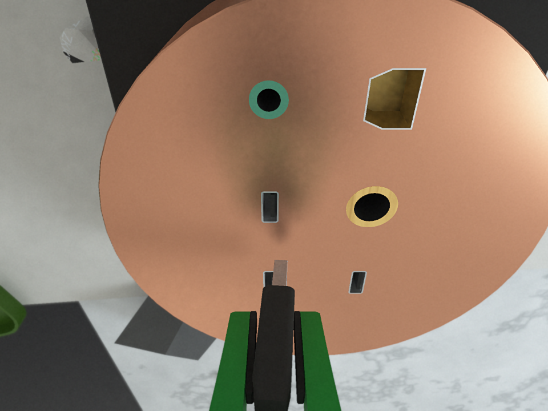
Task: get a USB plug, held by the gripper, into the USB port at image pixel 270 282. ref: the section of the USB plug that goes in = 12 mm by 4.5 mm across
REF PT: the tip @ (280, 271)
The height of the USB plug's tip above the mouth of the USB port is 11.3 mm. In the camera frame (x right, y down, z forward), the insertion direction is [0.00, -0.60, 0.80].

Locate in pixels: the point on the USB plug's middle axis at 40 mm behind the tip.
(272, 385)
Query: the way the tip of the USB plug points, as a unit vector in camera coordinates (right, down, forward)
[0.07, -0.63, 0.77]
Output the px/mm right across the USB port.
2.5
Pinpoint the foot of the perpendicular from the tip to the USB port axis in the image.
(270, 305)
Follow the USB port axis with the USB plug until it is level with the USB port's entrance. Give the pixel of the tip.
(280, 248)
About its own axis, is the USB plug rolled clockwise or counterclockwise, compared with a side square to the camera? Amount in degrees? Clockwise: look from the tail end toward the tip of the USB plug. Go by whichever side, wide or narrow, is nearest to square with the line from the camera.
counterclockwise, 2°
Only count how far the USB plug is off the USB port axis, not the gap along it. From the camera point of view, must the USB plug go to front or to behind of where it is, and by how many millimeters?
To behind, 18.7 mm
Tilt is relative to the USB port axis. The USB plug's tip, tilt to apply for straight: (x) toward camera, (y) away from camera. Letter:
y
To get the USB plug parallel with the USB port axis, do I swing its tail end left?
no
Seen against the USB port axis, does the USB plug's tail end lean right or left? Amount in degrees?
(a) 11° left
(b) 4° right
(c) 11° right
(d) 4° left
d
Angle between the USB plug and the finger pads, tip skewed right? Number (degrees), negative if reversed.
+4
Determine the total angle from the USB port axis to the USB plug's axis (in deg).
5°
